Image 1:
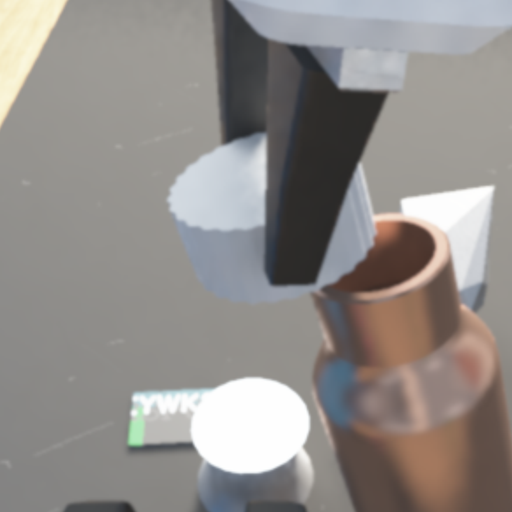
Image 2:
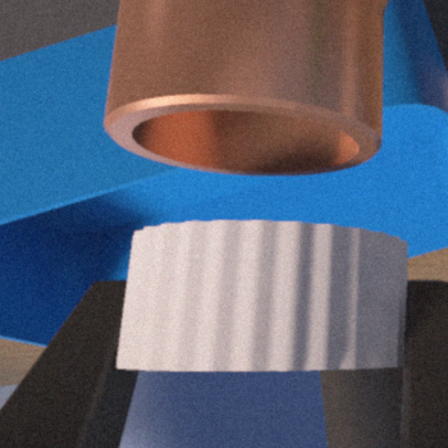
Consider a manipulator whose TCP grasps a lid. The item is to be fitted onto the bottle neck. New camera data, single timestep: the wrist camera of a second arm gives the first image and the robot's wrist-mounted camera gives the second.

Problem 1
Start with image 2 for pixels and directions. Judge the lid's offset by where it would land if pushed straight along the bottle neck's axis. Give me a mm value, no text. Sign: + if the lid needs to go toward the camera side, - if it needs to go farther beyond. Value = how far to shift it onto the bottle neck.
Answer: 17.2
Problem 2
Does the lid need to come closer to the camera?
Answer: Yes.
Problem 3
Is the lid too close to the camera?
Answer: No.
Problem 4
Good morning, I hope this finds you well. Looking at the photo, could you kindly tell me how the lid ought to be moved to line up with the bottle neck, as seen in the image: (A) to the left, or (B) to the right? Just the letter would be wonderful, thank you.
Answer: A
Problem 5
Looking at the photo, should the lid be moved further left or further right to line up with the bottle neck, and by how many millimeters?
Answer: Further left, 4.2 mm
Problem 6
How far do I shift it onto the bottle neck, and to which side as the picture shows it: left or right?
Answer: 4.2 mm to the left
